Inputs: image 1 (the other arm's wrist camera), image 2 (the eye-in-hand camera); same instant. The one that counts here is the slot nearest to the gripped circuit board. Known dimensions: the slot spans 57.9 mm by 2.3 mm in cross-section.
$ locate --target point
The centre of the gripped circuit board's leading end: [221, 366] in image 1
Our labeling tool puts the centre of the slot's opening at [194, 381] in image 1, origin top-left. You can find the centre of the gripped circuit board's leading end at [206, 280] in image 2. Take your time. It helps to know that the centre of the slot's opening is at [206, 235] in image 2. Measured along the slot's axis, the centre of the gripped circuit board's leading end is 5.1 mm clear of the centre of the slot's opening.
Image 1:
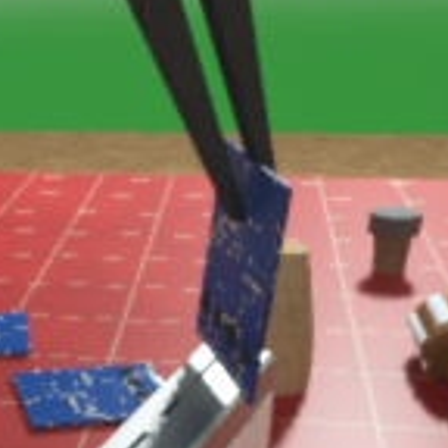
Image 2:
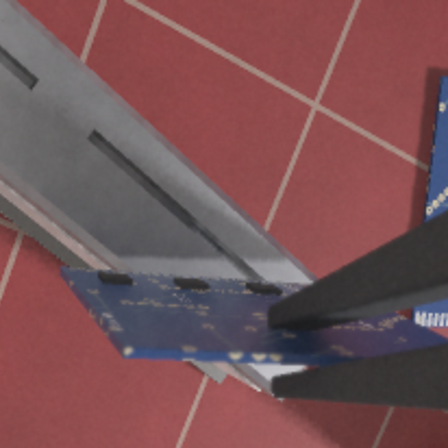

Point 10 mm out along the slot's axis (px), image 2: [223, 239]
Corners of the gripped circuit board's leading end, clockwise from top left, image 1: [195, 332], [200, 332], [252, 405], [246, 405]
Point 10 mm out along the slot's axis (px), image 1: [196, 351]
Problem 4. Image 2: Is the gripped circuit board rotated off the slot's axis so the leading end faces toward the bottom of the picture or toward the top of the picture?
Up
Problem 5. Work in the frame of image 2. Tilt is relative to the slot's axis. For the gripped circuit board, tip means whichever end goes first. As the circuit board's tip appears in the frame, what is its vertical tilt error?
Tip tilted up
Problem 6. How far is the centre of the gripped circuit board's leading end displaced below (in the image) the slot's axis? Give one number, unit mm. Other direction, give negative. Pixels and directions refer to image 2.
8
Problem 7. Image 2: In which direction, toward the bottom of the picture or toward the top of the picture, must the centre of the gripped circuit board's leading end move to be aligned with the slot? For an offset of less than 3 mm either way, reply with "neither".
Up
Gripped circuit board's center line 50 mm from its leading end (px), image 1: [247, 208]
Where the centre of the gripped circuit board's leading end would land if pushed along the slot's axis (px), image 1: [220, 381]
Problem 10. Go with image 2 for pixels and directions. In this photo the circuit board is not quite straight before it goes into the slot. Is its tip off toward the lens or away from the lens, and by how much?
Away from the lens, 2°
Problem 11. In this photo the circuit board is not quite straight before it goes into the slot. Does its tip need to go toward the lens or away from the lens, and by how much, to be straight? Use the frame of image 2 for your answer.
Toward the lens, 2°
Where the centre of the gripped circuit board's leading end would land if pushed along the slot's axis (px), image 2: [198, 277]
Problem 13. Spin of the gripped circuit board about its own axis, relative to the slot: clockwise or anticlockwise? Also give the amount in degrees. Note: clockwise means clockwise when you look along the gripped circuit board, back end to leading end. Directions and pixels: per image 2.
Anticlockwise, 34°
